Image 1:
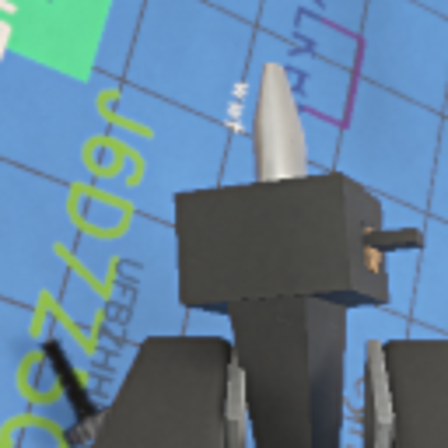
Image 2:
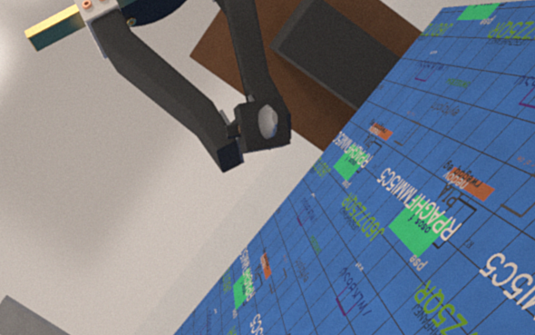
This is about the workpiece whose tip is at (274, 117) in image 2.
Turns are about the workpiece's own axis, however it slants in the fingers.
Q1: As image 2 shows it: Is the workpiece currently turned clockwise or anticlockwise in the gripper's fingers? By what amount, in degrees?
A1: clockwise, 16 deg
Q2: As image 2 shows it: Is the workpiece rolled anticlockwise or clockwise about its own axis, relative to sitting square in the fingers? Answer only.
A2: clockwise
